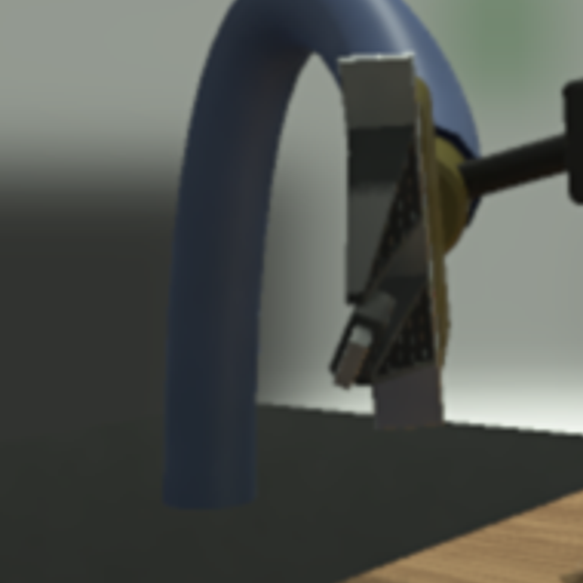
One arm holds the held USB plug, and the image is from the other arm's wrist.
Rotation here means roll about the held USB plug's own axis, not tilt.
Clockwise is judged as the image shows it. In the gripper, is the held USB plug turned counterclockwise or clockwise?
clockwise
